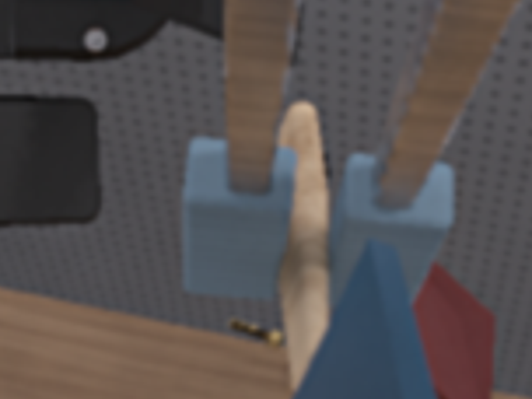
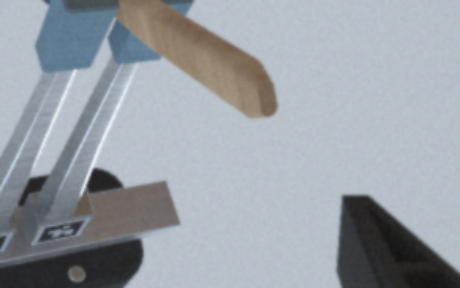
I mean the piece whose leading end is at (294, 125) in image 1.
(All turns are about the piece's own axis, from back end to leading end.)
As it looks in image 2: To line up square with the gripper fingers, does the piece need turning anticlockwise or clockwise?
Clockwise
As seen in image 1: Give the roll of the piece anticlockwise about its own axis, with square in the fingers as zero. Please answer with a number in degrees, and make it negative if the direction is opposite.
-16
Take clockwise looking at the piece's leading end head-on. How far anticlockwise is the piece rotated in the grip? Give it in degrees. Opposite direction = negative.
16
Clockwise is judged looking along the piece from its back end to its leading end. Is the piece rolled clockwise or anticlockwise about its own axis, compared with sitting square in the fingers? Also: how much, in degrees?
16 degrees clockwise
